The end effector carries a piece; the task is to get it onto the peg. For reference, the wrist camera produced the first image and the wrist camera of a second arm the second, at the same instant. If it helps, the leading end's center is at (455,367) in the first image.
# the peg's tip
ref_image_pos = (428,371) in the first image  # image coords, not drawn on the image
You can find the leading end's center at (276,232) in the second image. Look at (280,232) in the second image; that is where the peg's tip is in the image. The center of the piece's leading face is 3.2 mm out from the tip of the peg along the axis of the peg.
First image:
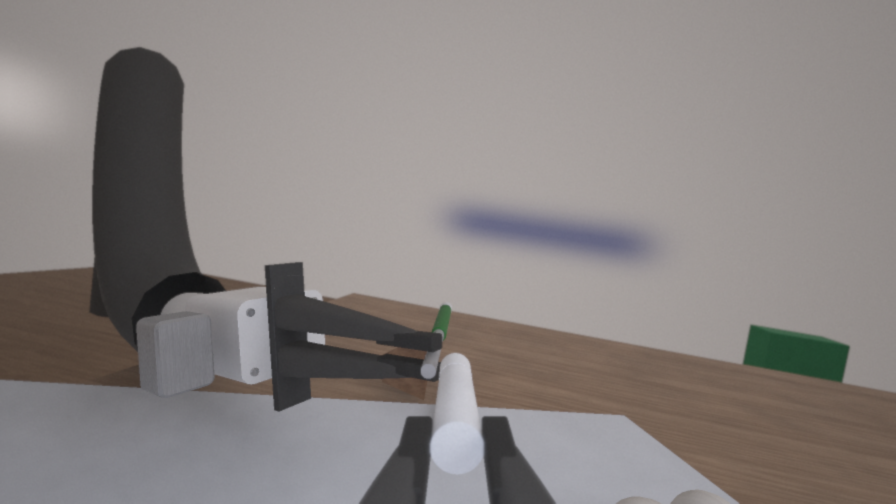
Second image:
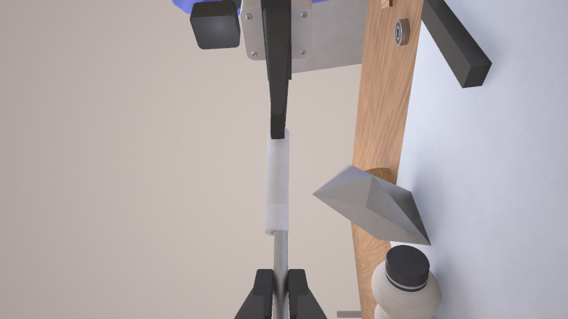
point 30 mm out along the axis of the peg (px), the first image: (420,399)
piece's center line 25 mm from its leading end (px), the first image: (455,390)
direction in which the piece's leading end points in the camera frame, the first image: [0.01, -0.06, 1.00]
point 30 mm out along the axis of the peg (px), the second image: (281,175)
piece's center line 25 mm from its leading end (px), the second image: (277,188)
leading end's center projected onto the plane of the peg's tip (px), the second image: (276,239)
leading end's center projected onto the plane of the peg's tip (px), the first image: (455,365)
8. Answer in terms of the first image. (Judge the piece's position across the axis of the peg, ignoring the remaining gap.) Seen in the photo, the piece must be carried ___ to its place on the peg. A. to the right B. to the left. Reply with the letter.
B
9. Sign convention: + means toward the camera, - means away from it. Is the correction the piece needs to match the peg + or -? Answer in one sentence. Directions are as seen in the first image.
The correction is -.
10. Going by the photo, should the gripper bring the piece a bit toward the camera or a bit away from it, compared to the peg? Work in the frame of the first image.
A bit away from the camera, 4.6 mm.
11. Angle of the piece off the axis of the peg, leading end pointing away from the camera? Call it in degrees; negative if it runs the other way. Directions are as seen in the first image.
0
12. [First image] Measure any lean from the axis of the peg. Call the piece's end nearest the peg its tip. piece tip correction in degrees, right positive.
2
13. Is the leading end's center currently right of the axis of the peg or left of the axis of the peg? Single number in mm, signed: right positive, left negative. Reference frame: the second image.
-2.0
